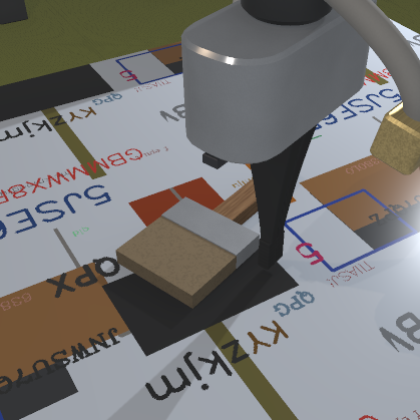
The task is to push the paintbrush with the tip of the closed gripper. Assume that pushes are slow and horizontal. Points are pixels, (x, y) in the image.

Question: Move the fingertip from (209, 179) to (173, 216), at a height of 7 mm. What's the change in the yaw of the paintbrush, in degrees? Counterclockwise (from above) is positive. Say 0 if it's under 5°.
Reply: 19
